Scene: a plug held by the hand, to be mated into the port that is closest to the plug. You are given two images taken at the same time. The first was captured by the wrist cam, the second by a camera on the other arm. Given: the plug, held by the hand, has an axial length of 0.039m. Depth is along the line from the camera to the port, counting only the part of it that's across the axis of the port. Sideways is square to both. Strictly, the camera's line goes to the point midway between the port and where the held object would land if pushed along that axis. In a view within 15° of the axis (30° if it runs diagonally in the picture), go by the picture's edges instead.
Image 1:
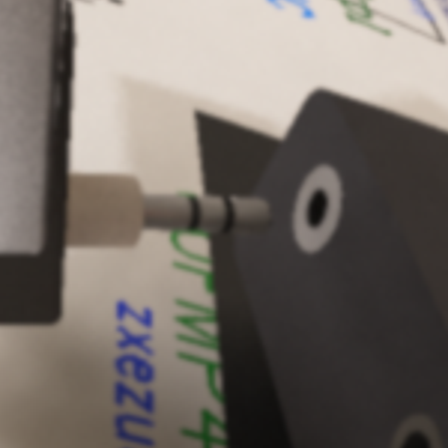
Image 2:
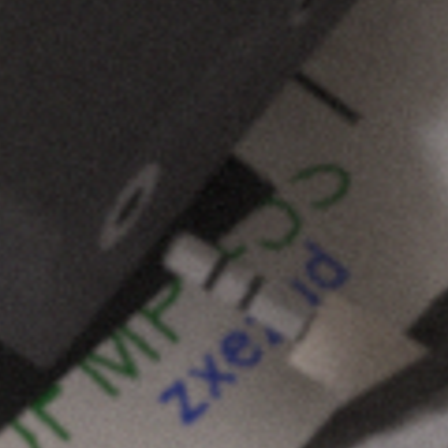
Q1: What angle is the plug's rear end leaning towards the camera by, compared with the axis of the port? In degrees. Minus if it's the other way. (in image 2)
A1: -9
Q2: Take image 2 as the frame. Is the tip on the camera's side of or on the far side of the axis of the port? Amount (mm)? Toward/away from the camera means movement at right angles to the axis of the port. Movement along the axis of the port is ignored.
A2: far side, 2 mm
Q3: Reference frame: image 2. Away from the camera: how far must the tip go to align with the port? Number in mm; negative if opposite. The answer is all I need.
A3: -2
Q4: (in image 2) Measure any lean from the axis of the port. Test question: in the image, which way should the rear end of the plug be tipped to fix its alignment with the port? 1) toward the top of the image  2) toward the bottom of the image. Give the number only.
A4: 2
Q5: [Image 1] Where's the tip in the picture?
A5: (266, 217)
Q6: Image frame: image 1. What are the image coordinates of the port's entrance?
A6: (317, 208)
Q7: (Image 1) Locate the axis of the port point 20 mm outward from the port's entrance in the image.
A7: (127, 163)
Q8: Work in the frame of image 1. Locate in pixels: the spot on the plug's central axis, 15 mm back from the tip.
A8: (120, 211)
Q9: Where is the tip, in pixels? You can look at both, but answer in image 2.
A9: (170, 246)
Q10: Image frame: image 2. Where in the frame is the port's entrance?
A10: (129, 206)
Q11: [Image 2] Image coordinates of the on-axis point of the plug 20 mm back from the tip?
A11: (370, 363)
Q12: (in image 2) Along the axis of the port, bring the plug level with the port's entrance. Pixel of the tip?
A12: (127, 219)
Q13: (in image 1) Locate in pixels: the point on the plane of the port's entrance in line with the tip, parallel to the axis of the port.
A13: (306, 227)
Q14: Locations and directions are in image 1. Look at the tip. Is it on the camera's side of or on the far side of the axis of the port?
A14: far side
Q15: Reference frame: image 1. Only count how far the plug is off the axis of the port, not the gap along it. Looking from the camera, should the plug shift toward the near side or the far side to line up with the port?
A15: Near side
